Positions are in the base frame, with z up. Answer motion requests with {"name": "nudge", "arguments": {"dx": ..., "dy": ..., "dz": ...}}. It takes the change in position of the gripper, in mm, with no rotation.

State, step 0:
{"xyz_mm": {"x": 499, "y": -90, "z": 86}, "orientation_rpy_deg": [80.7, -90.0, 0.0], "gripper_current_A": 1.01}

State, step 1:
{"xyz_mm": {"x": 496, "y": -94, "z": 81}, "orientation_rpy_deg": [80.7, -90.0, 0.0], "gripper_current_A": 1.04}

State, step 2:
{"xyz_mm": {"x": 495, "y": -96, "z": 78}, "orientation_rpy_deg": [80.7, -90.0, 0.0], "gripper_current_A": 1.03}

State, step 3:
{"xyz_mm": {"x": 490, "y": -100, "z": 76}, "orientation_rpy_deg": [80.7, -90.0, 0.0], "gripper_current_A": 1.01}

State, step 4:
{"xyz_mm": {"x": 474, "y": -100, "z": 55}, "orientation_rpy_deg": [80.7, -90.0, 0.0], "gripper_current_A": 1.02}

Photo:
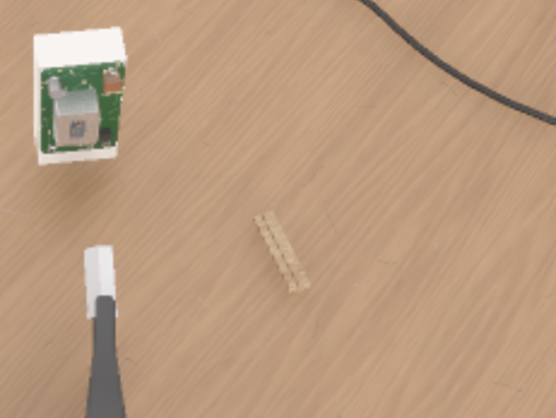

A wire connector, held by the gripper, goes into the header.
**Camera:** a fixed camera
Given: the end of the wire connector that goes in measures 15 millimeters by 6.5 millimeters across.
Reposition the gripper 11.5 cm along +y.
{"name": "nudge", "arguments": {"dx": 0, "dy": 115, "dz": 0}}
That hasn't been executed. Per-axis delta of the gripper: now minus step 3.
{"x": -16, "y": 0, "z": -21}
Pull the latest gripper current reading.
1.02 A
